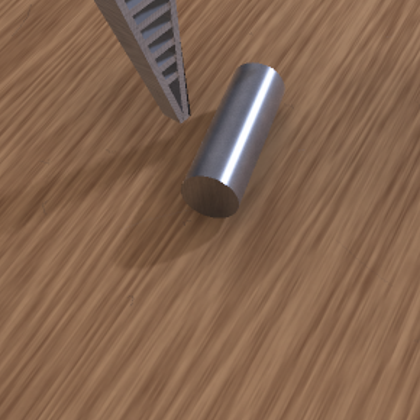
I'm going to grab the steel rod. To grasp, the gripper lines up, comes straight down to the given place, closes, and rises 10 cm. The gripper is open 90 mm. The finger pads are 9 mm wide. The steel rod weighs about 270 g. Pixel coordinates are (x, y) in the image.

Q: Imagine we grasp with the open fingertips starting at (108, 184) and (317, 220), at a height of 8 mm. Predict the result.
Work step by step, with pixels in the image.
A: Way in: clear.
The fingers overlap it by 17 mm from their tips.
Width at the pads: 24 mm
Once gripped, the pads press on it head-on.
Weight: about 270 g
Center of mass: (235, 137), 35 mm horizontally from the middle of where it's gripped
The pads can hold that.
Answer: It's held firmly, and lifts cleanly.
